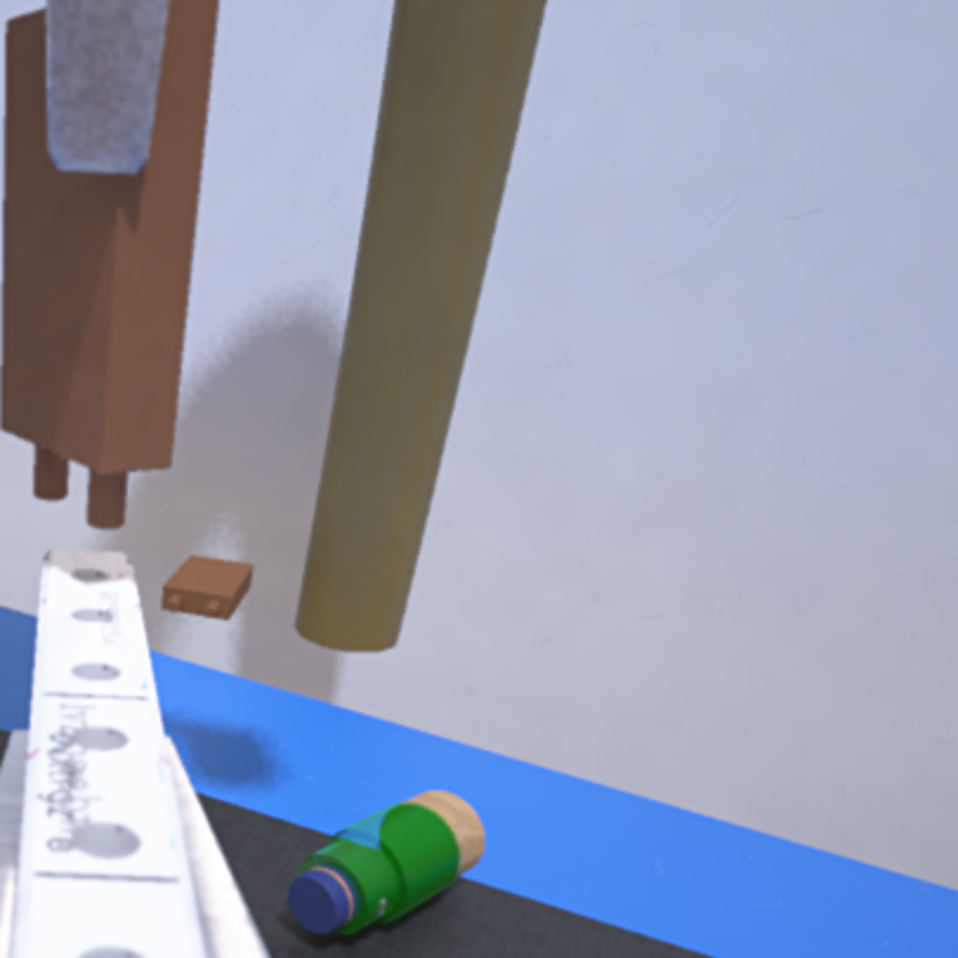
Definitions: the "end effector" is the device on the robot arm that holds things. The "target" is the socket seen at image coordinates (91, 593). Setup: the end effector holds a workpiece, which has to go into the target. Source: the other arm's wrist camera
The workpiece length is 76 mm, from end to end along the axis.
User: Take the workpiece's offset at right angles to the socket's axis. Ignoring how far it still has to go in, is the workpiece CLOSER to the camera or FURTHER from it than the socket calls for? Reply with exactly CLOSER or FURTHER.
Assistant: FURTHER

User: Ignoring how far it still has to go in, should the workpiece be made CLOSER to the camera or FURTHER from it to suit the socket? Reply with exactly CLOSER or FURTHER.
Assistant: CLOSER

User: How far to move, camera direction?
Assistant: 16 mm toward the camera.

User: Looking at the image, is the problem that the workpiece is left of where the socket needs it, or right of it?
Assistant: It's left of it.
